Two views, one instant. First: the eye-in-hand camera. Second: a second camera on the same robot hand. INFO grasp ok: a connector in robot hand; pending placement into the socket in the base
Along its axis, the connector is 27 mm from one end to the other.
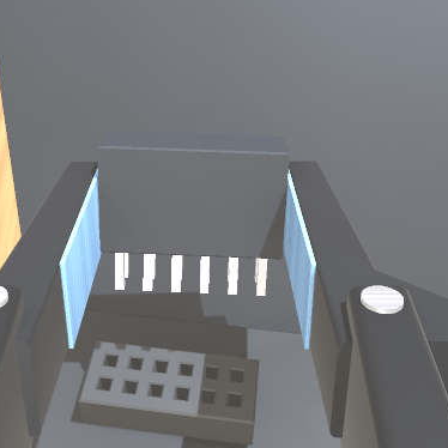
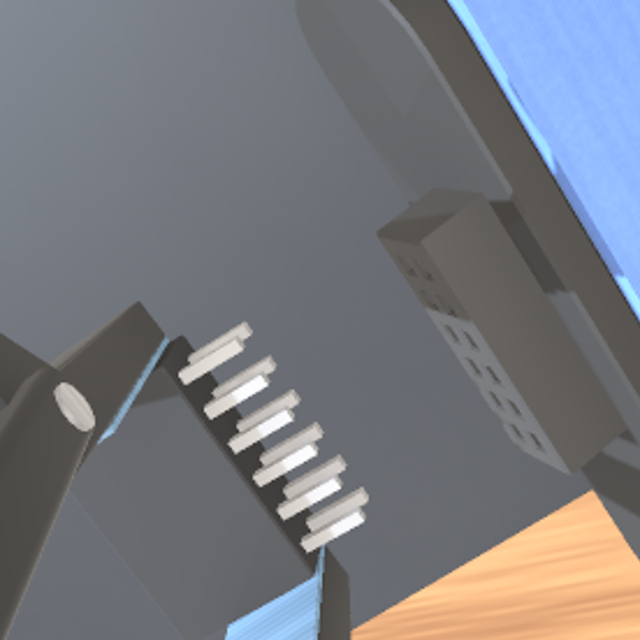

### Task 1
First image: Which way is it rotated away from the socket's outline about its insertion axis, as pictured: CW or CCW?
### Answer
CCW
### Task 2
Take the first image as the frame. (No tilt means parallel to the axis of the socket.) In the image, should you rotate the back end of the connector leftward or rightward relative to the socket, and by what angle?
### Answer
Leftward, 4°
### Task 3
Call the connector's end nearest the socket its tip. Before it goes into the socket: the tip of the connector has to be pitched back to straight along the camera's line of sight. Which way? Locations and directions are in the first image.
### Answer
Away from the lens
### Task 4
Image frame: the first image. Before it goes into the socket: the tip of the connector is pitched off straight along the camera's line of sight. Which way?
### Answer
Toward the lens
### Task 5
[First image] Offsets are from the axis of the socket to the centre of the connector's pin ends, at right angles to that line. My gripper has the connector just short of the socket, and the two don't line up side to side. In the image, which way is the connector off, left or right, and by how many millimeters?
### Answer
Right, 4.8 mm
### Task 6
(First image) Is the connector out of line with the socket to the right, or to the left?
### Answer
right
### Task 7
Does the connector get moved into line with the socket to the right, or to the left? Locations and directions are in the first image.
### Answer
left
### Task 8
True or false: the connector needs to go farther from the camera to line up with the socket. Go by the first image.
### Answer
False
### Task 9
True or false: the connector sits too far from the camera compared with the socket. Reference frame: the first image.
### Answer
True
